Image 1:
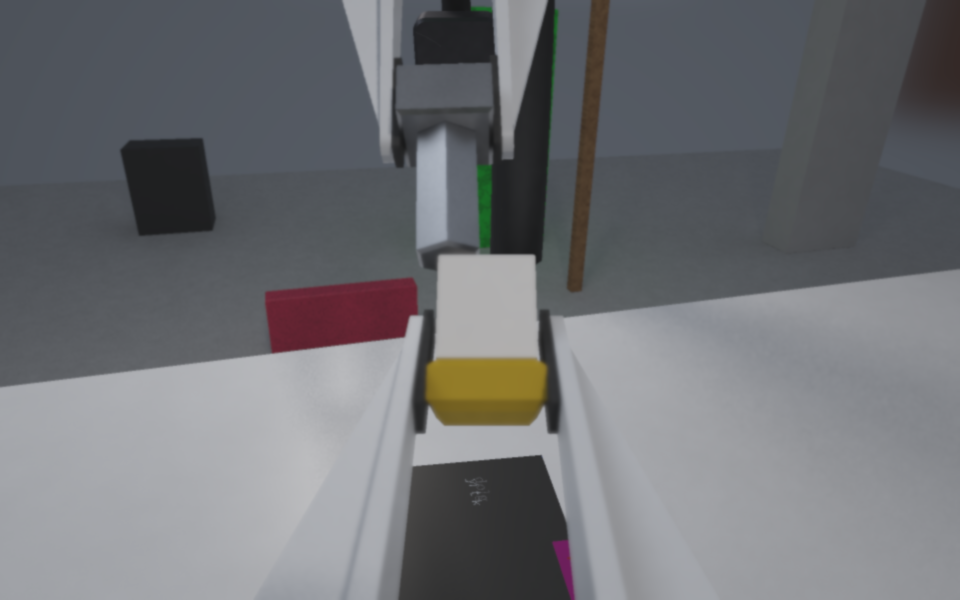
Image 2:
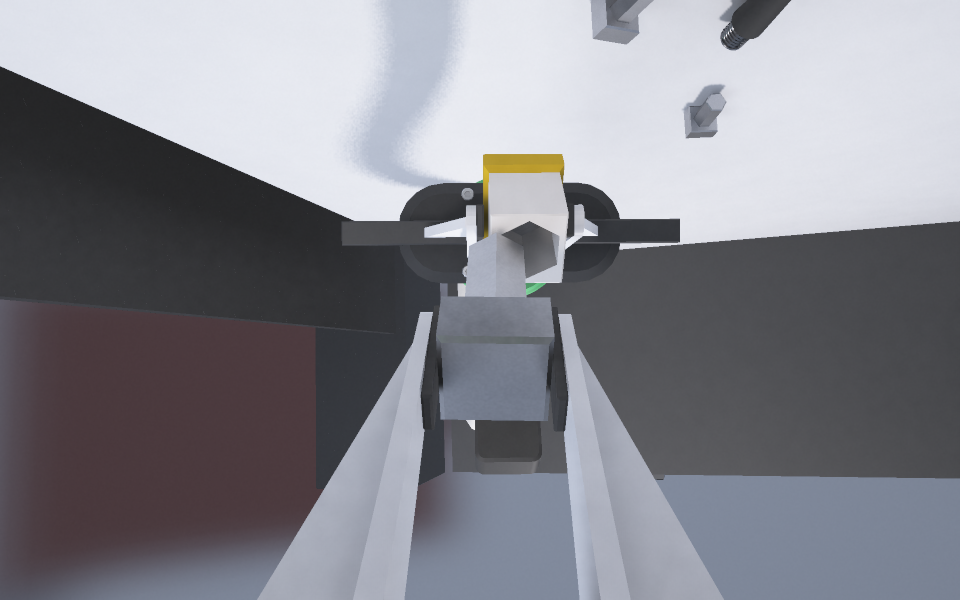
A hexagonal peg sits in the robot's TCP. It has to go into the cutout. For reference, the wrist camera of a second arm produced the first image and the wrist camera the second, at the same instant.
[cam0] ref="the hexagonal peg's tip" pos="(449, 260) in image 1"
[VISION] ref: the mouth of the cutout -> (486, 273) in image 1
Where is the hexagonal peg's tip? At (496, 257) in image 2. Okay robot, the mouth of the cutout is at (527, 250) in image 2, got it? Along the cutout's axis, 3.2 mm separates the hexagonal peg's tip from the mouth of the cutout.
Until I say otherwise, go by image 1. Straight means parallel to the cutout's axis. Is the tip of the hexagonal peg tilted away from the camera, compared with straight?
No
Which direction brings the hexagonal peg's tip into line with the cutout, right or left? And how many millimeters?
8.5 mm right
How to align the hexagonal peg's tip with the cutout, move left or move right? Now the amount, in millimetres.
8.5 mm right
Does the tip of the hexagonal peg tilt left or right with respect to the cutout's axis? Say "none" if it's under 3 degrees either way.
none
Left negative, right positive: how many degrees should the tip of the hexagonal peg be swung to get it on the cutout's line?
-2°
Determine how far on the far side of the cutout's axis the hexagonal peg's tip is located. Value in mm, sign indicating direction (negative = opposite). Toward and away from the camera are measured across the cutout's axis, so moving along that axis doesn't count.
+0.4
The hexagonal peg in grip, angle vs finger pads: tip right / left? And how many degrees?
0 degrees
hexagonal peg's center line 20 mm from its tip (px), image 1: (448, 185)
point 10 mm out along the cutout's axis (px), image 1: (486, 232)
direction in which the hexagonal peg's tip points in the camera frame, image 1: [0.04, 0.92, -0.40]
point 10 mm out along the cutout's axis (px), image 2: (530, 273)
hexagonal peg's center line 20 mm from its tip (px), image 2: (495, 302)
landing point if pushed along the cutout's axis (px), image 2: (495, 250)
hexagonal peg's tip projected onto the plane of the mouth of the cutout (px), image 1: (448, 273)
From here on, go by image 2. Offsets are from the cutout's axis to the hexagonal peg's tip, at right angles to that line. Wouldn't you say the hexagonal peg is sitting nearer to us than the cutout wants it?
Yes
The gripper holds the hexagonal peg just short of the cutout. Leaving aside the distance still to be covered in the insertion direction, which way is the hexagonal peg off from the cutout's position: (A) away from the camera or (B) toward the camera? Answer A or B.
B
